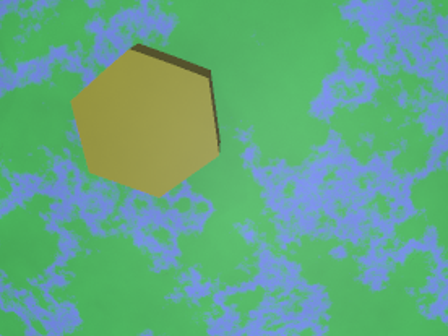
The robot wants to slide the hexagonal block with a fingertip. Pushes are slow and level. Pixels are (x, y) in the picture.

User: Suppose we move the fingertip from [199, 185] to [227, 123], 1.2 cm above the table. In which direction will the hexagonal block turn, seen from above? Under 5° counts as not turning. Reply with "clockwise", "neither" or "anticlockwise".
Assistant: anticlockwise
